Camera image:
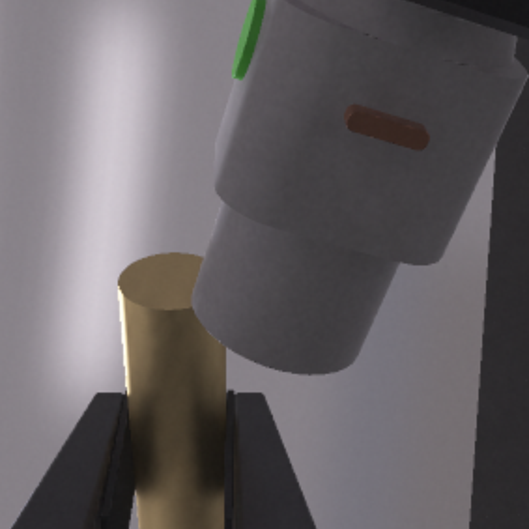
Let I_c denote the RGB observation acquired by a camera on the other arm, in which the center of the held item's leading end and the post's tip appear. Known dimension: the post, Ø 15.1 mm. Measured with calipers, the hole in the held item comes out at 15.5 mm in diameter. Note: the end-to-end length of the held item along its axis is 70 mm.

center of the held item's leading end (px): (275, 321)
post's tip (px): (171, 279)
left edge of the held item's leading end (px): (190, 300)
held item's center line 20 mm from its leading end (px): (331, 177)
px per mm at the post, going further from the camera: 3.8
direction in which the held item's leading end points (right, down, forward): [-0.29, 0.82, 0.50]
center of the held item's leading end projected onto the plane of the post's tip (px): (275, 353)
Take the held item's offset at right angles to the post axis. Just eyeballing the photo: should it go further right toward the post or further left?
It should go further left.
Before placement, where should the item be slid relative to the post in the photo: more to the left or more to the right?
It should be slid more to the left.
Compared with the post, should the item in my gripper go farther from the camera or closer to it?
It should go farther from the camera.
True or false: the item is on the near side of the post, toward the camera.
True
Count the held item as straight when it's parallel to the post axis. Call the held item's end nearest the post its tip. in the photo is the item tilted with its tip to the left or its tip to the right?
left
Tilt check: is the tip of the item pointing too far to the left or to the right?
left
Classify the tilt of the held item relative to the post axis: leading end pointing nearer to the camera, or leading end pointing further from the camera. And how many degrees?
2.4° nearer
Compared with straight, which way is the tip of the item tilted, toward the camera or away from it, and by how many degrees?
Toward the camera, 2.4°
